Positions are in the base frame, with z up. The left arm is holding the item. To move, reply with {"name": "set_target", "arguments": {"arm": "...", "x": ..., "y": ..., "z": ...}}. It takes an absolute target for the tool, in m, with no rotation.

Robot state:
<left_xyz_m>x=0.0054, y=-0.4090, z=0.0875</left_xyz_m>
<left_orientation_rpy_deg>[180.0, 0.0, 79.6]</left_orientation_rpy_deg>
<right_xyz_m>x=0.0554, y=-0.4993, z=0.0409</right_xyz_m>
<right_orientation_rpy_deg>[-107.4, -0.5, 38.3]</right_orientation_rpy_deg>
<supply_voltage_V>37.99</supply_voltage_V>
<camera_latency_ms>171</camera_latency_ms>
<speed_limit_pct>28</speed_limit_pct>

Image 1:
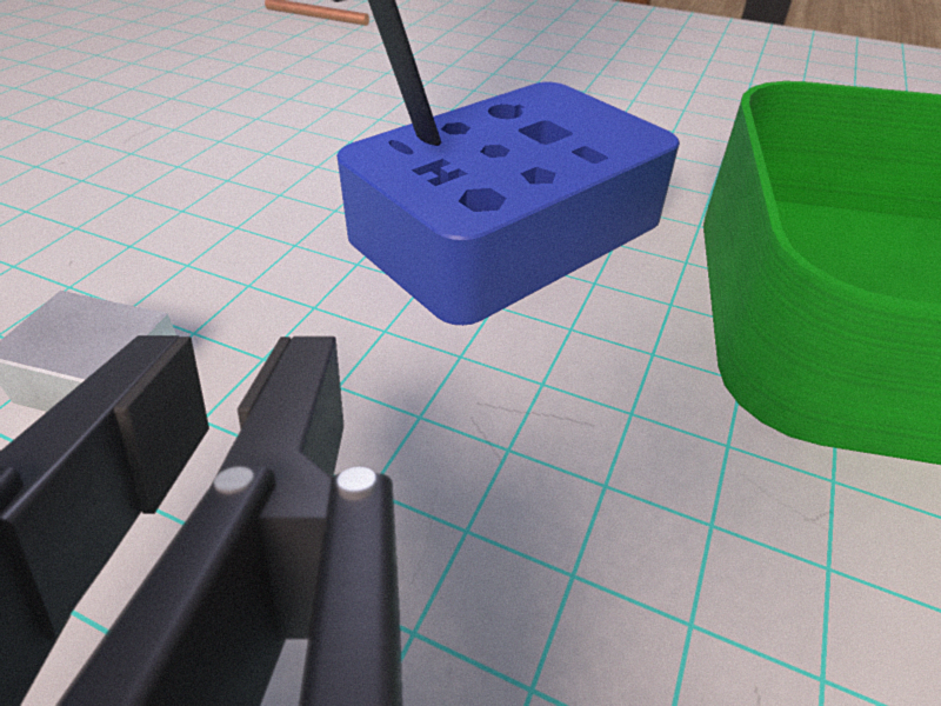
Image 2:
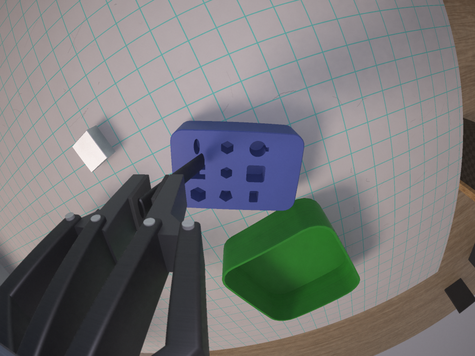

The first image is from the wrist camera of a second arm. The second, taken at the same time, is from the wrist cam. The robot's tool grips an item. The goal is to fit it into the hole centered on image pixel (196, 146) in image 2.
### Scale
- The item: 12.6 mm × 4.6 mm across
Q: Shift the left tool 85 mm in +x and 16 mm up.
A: {"name": "set_target", "arguments": {"arm": "left", "x": 0.0904, "y": -0.4090, "z": 0.1035}}
